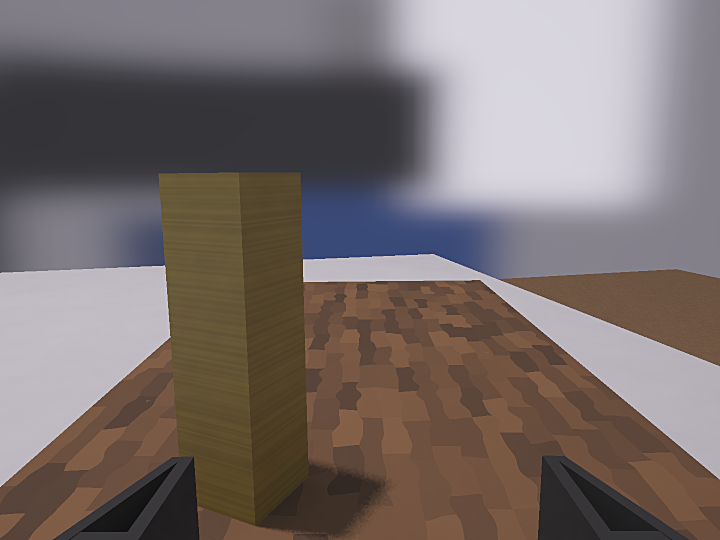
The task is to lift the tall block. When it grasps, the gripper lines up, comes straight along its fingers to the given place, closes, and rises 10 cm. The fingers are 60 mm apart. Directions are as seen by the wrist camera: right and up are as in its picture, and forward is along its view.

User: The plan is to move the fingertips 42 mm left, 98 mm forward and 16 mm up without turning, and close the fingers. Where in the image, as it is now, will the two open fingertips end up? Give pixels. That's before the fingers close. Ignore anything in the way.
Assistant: [161, 338] and [328, 337]

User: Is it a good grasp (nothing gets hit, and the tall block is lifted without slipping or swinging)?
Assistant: Yes

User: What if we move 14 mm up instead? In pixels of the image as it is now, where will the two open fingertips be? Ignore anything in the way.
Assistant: [197, 425] and [539, 423]
